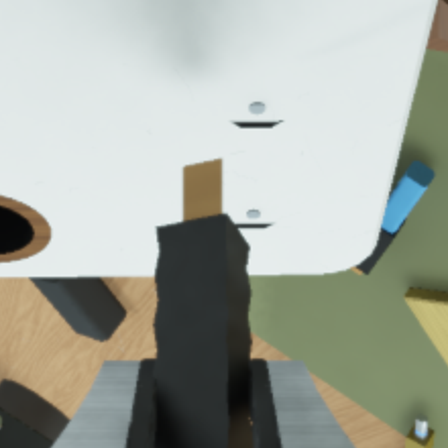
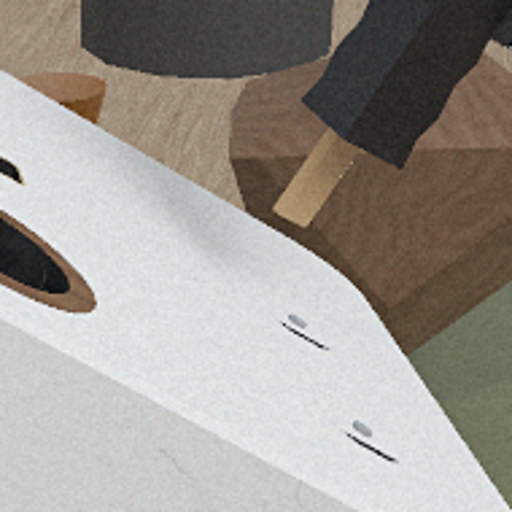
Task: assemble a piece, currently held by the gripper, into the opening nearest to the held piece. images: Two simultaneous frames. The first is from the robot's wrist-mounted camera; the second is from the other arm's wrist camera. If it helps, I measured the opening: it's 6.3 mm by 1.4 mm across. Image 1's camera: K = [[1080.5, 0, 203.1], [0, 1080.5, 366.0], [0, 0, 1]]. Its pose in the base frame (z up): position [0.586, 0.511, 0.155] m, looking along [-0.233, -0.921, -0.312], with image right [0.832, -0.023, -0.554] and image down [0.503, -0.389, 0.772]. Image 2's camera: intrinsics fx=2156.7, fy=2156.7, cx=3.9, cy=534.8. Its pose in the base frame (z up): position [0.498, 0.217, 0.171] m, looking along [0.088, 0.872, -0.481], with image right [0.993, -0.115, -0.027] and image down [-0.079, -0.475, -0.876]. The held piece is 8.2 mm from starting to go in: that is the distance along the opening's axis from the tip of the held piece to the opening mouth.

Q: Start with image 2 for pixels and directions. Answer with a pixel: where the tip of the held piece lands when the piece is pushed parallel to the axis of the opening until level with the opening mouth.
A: (242, 290)

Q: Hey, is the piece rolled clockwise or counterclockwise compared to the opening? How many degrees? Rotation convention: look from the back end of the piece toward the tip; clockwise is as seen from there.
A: 20° counterclockwise

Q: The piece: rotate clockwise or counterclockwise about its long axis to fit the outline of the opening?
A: clockwise

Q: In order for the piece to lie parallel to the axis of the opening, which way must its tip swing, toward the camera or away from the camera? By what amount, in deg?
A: 0°

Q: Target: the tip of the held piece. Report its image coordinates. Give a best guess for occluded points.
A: (291, 220)

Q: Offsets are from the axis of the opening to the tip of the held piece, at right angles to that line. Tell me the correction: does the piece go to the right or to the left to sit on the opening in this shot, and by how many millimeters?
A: To the right, 7.4 millimeters

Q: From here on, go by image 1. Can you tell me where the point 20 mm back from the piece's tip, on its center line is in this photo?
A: (203, 321)

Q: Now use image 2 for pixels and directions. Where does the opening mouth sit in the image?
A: (305, 337)

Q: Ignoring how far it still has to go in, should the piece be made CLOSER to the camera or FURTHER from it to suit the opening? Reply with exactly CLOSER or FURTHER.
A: CLOSER

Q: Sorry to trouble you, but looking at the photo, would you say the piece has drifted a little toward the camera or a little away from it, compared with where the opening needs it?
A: away

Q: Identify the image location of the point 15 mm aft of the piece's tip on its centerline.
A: (385, 85)

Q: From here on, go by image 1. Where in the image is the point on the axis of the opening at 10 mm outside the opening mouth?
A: (258, 195)

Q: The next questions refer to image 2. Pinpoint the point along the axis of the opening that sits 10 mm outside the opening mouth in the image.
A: (366, 251)

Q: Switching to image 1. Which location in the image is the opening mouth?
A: (256, 124)

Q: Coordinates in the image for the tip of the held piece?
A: (203, 163)

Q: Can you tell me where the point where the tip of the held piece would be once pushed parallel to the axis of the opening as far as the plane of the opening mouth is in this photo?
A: (203, 104)
